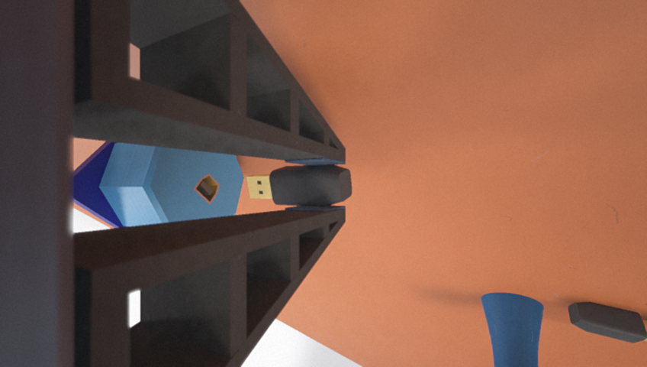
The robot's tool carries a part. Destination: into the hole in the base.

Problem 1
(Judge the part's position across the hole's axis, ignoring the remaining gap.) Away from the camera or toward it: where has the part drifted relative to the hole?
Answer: Away from it
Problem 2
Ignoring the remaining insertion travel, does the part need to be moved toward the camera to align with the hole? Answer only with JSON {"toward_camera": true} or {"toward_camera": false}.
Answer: {"toward_camera": true}
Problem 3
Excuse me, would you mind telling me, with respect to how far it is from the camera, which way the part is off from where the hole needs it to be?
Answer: Too far from the camera
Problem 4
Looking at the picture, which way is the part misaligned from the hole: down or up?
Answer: Up
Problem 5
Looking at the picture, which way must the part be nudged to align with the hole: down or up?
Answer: Down
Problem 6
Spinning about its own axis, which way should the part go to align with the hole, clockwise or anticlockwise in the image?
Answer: It should go anticlockwise.
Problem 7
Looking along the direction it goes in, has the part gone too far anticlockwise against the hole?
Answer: No
